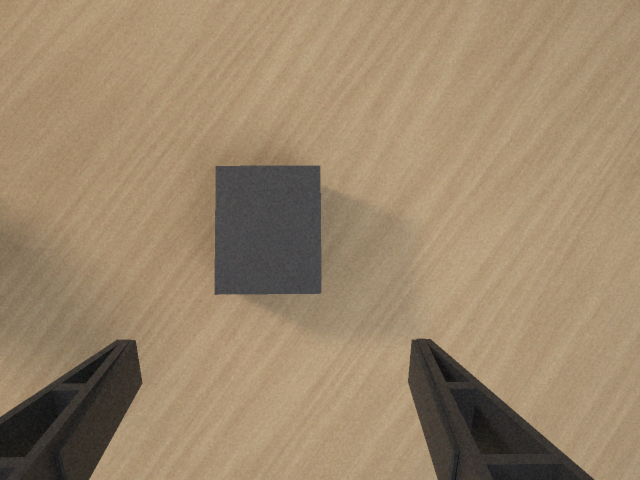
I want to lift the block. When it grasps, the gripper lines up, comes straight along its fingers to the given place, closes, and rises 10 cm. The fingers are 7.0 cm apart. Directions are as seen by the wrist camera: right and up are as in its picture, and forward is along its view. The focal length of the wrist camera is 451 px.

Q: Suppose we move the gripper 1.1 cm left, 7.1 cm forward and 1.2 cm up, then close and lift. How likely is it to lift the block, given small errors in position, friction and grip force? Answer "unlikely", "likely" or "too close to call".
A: likely

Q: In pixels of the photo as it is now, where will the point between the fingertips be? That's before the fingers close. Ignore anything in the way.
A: (266, 287)

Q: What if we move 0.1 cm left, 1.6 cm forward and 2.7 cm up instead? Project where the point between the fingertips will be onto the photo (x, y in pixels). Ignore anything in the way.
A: (275, 256)

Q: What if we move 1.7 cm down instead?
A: (275, 424)
